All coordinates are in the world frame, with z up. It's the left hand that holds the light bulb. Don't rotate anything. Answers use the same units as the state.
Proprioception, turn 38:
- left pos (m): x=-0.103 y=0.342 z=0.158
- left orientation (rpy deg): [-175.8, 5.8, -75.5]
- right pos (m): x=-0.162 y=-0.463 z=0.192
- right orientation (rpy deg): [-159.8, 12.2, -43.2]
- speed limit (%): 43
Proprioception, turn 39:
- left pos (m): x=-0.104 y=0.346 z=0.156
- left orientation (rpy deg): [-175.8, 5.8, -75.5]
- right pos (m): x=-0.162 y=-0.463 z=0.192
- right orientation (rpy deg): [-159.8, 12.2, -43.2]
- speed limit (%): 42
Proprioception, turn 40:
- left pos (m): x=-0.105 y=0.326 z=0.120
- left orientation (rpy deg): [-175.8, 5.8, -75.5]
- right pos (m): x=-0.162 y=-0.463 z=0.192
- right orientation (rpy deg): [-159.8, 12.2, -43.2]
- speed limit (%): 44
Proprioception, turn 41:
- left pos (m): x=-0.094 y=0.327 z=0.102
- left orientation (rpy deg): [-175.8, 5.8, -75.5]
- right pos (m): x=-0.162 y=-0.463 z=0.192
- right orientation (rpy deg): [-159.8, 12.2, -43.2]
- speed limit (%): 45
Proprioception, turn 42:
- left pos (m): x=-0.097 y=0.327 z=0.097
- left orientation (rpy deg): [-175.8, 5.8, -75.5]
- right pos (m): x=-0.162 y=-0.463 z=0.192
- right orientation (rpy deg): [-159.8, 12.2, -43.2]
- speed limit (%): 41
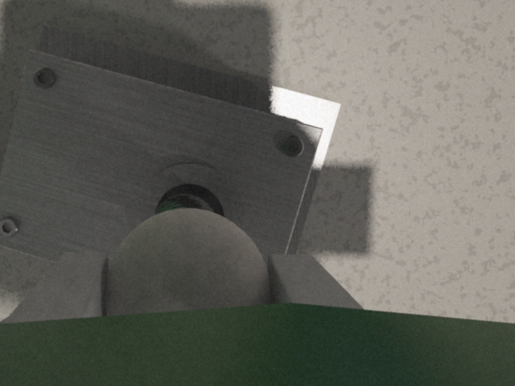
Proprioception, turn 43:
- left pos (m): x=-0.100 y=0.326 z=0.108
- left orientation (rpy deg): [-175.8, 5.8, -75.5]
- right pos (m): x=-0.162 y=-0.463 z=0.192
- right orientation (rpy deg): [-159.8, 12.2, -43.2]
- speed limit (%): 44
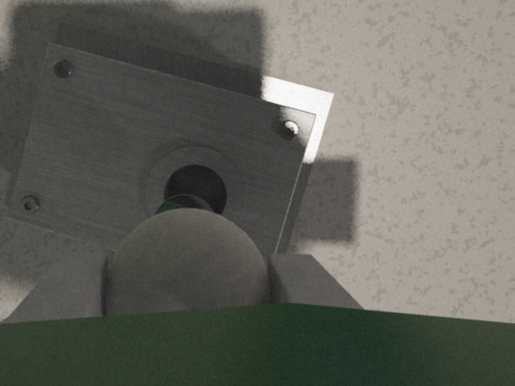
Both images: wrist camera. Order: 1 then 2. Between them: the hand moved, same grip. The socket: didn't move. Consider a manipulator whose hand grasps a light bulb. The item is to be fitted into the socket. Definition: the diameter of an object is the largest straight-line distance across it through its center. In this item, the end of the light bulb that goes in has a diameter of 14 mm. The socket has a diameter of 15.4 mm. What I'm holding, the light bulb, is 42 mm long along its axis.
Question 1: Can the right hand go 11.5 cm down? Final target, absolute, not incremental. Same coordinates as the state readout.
x=-0.162 y=-0.463 z=0.077
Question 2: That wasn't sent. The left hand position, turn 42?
x=-0.097 y=0.327 z=0.097
